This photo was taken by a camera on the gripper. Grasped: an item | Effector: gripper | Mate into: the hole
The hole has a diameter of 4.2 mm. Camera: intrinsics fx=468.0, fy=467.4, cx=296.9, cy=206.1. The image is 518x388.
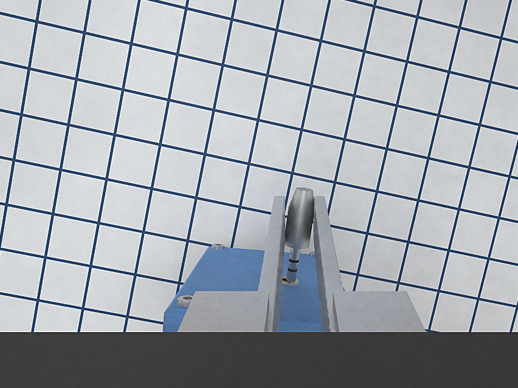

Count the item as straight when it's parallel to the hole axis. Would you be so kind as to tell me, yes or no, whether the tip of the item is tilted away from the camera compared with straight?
Yes
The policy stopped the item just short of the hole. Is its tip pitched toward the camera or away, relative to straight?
Its tip is pitched away from the camera.
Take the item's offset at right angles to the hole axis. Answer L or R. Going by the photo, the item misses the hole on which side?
R
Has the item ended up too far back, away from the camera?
No
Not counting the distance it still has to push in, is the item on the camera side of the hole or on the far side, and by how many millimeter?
On the camera side, 3 mm.
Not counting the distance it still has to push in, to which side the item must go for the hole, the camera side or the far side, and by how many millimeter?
To the far side, 3 mm.
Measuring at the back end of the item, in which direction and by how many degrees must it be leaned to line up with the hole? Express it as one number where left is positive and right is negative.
+2.8°
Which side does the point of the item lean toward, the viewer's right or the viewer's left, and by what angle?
The viewer's left, 2.8°
